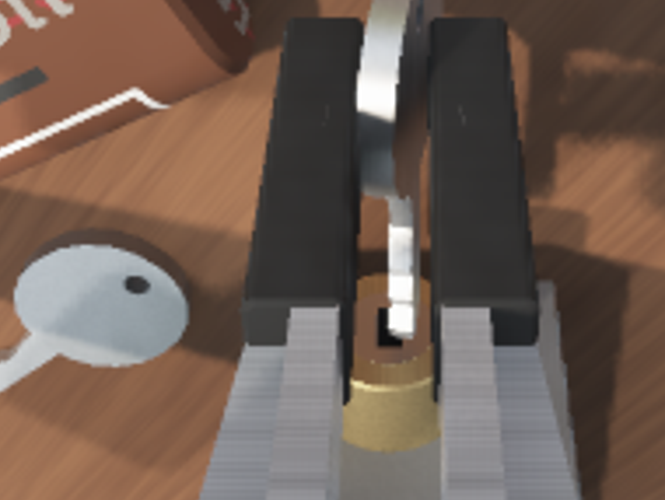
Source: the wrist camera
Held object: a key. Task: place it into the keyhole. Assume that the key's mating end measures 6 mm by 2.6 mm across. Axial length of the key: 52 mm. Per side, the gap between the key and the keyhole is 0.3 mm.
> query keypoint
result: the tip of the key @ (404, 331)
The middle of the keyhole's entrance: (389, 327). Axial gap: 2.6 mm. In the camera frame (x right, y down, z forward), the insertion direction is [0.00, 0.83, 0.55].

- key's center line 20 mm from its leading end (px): (403, 210)
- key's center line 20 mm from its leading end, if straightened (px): (403, 210)
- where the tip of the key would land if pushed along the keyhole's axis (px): (404, 346)

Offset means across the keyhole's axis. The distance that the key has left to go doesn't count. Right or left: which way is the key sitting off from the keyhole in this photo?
right

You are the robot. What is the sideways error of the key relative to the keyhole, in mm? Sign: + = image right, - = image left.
+2 mm

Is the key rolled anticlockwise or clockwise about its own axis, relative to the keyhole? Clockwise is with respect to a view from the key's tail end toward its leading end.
clockwise

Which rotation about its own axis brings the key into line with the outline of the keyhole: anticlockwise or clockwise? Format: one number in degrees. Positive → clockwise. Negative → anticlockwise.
-12

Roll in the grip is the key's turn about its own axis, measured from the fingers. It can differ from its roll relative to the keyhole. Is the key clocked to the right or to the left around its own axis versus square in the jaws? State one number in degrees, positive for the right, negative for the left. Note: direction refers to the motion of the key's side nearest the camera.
-12
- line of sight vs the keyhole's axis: 42 degrees

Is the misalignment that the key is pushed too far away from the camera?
No

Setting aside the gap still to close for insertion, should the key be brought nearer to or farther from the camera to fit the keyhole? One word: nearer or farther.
farther
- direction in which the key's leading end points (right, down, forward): [0.00, 0.83, 0.55]
